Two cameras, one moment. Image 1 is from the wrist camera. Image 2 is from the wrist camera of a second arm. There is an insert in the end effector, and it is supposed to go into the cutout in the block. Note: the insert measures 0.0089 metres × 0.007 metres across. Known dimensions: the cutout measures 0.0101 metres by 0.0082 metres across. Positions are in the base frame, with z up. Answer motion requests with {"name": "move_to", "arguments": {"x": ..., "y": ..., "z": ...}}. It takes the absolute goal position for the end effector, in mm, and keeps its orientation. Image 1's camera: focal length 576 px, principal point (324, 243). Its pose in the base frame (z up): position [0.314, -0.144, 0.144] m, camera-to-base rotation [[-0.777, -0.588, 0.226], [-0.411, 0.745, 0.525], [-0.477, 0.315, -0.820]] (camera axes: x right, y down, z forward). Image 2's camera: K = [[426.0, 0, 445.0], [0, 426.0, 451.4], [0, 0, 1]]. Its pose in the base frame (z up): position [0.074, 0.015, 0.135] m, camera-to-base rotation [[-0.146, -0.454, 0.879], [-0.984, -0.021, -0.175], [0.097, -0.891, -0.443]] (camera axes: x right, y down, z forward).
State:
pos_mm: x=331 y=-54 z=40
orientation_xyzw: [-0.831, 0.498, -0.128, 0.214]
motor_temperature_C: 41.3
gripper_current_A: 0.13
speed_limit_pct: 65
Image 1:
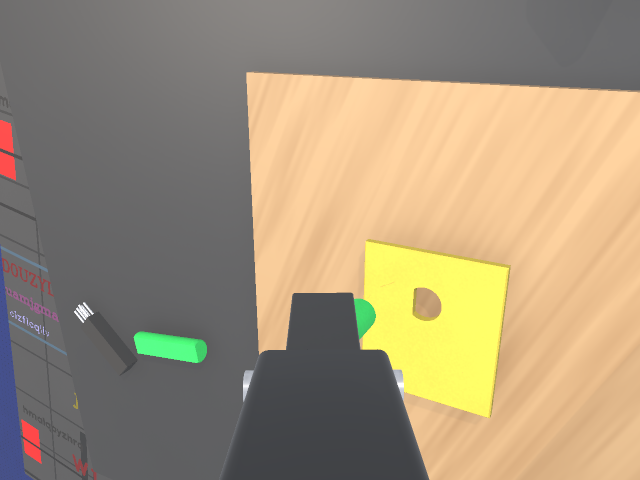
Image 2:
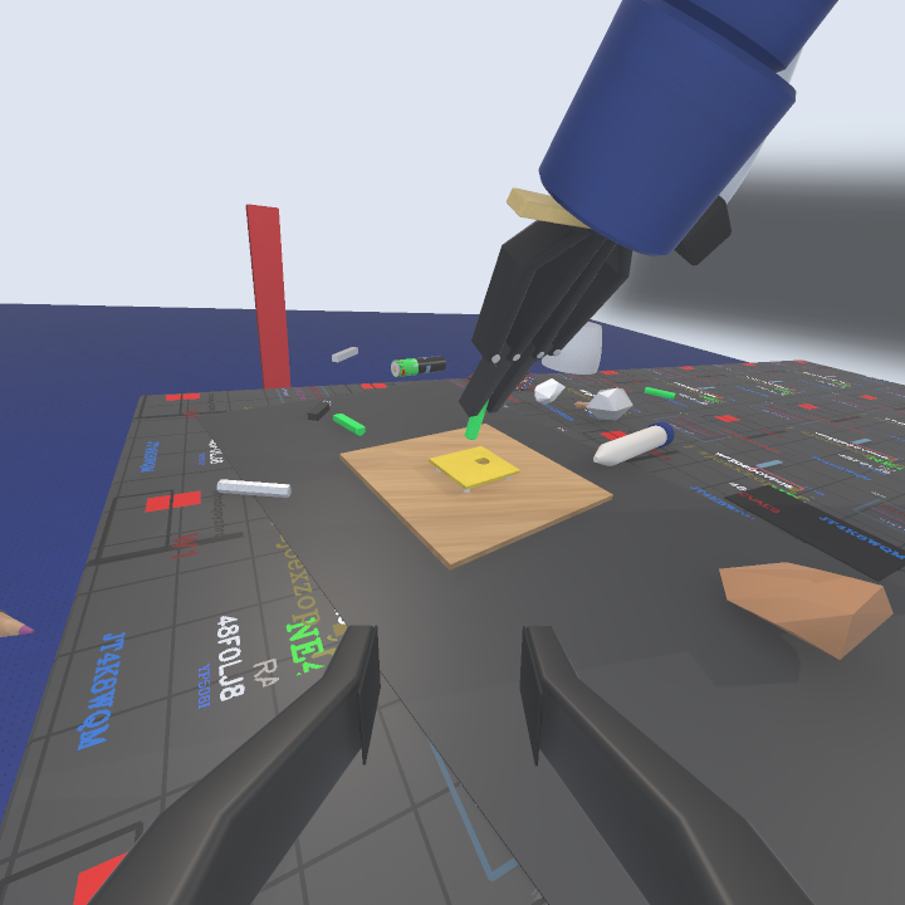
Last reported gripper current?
0.13 A

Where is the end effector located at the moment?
x=331 y=-54 z=40
